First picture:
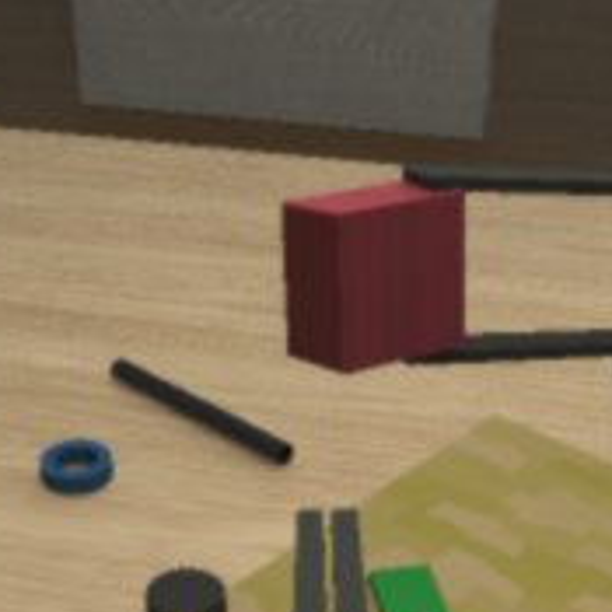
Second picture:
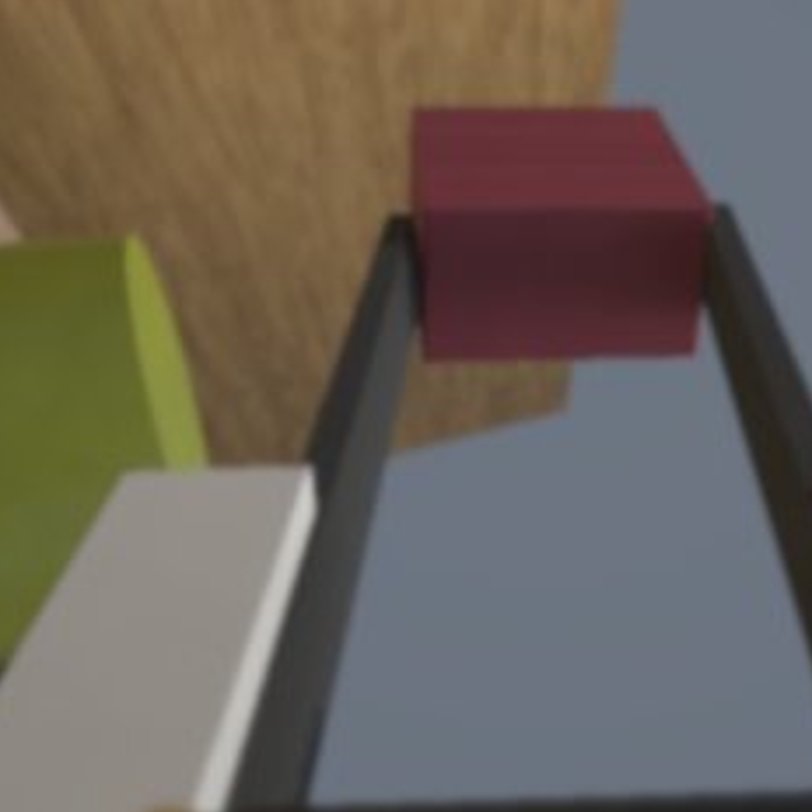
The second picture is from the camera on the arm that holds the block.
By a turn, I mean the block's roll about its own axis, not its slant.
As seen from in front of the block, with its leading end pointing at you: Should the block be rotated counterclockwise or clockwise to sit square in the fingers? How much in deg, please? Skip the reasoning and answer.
5° clockwise
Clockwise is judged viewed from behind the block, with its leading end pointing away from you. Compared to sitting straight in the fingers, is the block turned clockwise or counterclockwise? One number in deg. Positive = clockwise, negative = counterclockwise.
5
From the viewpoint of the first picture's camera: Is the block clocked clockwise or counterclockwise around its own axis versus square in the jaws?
counterclockwise
